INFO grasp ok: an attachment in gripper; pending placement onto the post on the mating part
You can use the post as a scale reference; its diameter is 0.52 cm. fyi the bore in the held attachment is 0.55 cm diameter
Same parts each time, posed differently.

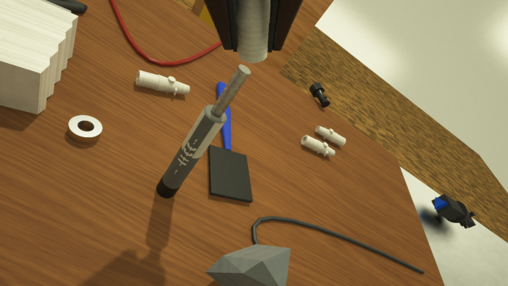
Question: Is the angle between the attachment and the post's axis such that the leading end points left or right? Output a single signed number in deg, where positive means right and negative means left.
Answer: 28

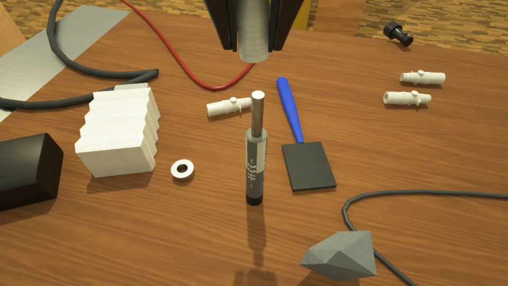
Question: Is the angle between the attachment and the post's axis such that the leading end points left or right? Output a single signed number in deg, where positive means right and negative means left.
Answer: 3

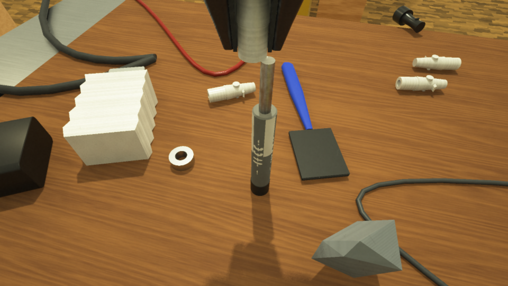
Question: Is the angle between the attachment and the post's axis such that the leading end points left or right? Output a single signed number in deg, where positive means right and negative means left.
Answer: 0

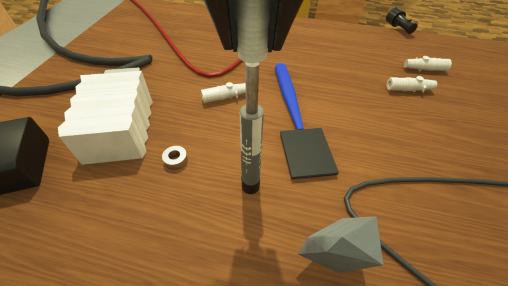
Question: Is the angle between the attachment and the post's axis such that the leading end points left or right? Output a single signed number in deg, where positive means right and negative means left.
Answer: 0
